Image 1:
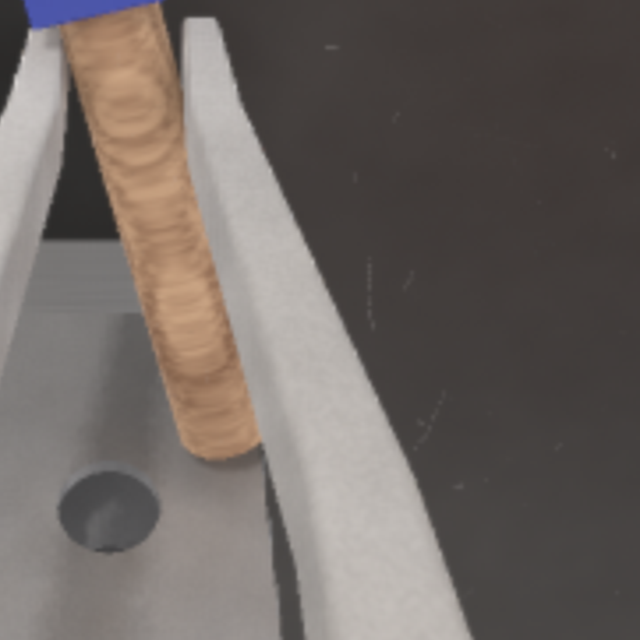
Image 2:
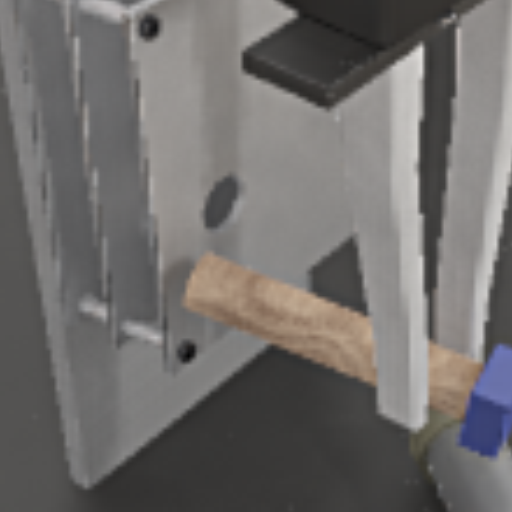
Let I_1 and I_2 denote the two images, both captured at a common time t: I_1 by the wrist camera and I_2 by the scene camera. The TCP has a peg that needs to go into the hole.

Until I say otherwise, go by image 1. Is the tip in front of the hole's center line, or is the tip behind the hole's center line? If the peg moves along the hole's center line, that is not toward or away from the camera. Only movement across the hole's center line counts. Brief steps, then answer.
Image 1: tip at x=225, y=424, hole at x=108, y=505
Image 2: tip at x=198, y=280, hole at x=224, y=204
Let g be the gap along the axis, d the offset away from image 1's camera, and s the offset to the right in image 1
s ≈ 19.3 mm
In image 1 it looks 12.1 mm out along the axis: 0.6 g + 0.8 d - 0.06 s = 12.1
In image 2 it looks 21.4 mm across the axis (down is positive): 0.74 d + 0.67 s = 21.4
Solving: g = 6.8 mm, d = 11.4 mm
Final answer: behind

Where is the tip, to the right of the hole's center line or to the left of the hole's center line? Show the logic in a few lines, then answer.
Tip at x=225, y=424, hole at x=108, y=505
Gap along the axis ≈ 6.8 mm
Pushed straight in, it lands at x=223, y=452
Its miss has a component of 113.9 px to the right
Scale that way ≈ 5.91 px/mm
Offset = 113.9 / 5.91 = 19.3 mm
Final answer: right

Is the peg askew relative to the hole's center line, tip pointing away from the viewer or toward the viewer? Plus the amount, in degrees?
toward, 11°

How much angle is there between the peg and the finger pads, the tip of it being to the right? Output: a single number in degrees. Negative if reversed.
15

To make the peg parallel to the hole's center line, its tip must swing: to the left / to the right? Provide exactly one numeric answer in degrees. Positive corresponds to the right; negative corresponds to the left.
-15
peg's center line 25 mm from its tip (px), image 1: x=190, y=299
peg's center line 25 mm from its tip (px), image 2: x=283, y=315
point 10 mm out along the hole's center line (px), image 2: x=252, y=217
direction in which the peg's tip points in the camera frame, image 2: [-0.93, -0.37, 0.07]
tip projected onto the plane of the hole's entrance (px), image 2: x=178, y=271

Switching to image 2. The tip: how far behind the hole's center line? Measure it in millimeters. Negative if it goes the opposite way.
-6.2

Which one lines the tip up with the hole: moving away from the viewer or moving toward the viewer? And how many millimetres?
away, 6.2 mm
